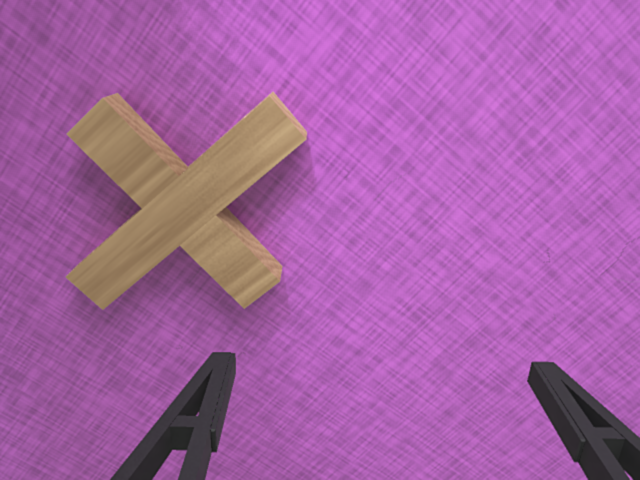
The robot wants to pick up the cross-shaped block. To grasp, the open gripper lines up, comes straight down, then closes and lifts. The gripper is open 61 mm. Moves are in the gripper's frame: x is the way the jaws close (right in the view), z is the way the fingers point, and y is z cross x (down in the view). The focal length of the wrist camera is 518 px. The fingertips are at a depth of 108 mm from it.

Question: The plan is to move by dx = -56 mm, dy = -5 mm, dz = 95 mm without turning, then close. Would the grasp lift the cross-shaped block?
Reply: Yes.

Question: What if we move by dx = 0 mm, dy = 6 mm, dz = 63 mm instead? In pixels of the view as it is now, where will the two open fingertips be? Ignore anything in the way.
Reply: (265, 259) and (453, 265)

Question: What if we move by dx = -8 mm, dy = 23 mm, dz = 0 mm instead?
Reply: (204, 446) and (475, 453)

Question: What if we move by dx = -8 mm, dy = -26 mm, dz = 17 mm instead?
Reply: (208, 217) and (487, 226)

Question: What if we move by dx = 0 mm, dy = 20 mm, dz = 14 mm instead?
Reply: (246, 396) and (492, 403)
